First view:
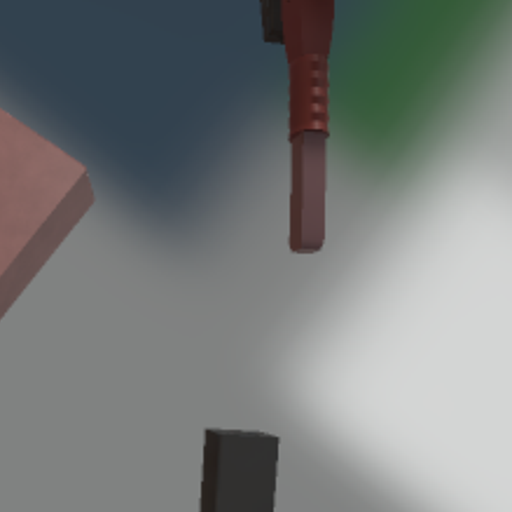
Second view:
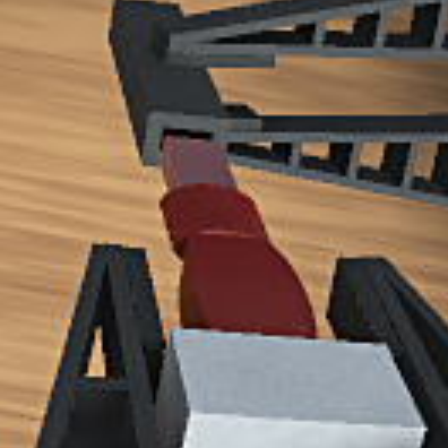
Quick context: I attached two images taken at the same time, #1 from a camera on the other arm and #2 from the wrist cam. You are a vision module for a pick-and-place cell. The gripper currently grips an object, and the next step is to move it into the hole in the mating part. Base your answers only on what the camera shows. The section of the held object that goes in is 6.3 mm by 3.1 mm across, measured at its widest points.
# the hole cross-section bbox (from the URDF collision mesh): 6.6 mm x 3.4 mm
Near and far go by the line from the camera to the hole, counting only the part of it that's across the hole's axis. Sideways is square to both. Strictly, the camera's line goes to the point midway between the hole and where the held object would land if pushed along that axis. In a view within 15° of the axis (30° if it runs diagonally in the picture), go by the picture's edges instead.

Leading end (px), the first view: x=306, y=251
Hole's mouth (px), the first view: x=240, y=432
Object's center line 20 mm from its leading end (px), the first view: x=308, y=104
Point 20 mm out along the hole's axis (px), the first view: x=248, y=273
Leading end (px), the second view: x=188, y=149
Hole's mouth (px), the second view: x=186, y=142
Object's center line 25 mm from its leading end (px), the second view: x=223, y=249
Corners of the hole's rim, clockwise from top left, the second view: x=163, y=128, x=213, y=133, x=208, y=157, x=159, y=152
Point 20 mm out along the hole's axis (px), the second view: x=208, y=208
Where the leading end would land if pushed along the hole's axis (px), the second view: x=162, y=75
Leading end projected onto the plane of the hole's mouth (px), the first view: x=297, y=434
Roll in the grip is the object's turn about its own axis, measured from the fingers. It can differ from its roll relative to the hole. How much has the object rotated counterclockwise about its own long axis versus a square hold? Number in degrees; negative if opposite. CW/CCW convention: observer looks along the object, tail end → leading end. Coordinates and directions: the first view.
-2.6
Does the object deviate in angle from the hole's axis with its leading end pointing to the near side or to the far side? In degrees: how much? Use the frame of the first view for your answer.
0.1 deg to the near side
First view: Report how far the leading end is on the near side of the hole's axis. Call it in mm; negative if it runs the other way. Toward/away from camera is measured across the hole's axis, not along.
-6.4
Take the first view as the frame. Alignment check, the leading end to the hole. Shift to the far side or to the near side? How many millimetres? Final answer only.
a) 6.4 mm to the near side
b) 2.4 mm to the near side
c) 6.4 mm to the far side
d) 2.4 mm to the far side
a
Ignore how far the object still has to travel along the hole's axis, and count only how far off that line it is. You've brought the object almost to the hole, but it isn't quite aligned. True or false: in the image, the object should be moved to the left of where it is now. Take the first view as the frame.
True
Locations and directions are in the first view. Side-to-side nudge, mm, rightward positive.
-7.4 mm
